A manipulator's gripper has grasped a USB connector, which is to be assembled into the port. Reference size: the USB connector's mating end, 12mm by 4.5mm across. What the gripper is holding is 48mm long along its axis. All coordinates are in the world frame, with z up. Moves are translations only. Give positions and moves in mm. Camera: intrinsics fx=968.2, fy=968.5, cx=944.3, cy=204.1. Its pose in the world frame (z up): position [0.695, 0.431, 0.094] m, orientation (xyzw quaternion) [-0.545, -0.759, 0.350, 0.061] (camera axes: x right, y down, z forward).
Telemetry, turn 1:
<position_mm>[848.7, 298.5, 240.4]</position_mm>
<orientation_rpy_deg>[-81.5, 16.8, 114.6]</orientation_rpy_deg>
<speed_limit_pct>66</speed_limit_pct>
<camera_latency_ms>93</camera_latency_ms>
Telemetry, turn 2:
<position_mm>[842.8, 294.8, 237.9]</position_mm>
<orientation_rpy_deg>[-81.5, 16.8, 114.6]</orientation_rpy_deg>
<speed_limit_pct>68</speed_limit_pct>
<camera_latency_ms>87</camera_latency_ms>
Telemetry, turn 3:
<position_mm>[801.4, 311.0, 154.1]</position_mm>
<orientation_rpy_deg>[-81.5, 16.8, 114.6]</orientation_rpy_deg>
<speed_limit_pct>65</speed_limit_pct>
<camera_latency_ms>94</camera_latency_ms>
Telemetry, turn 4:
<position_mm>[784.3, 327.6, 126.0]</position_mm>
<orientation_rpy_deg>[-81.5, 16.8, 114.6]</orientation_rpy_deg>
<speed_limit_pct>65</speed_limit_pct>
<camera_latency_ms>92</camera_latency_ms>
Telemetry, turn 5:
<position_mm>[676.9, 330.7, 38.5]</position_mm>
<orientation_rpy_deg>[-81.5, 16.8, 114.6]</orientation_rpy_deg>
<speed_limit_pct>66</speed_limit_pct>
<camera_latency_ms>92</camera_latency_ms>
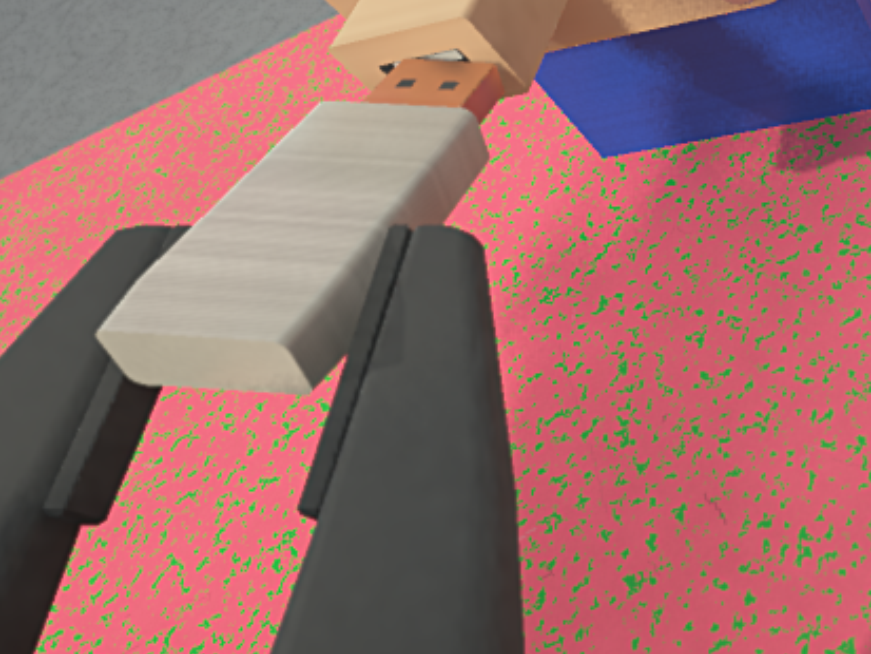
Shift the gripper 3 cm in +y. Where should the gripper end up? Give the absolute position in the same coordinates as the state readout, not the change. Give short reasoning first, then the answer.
Now at [676.9, 330.7, 38.5]
Move by [0.0, 30.0, 0.0]
x: 676.9 + 0.0 = 676.9
y: 330.7 + 30.0 = 360.7
z: 38.5 + 0.0 = 38.5
Answer: [676.9, 360.7, 38.5]
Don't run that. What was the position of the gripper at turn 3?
[801.4, 311.0, 154.1]
